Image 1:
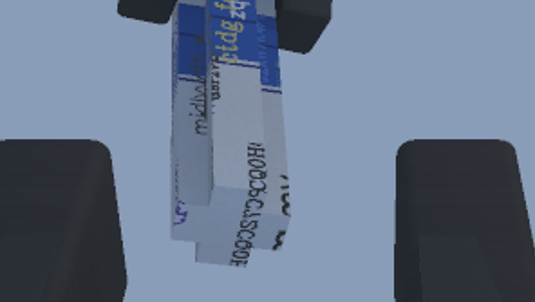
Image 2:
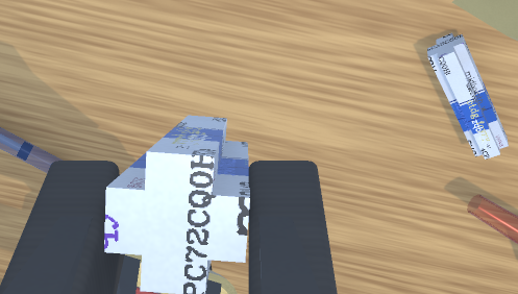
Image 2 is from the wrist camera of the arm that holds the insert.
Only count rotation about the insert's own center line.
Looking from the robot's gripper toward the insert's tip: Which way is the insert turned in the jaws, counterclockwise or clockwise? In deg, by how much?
4° clockwise

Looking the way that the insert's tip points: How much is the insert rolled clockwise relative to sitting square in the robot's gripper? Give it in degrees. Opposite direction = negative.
+4

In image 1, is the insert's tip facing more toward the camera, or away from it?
Toward

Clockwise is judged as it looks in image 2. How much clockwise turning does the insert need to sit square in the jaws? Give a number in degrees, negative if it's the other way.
-4

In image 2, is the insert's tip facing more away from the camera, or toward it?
Away

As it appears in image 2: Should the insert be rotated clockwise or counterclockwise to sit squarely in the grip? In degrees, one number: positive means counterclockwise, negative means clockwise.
+4
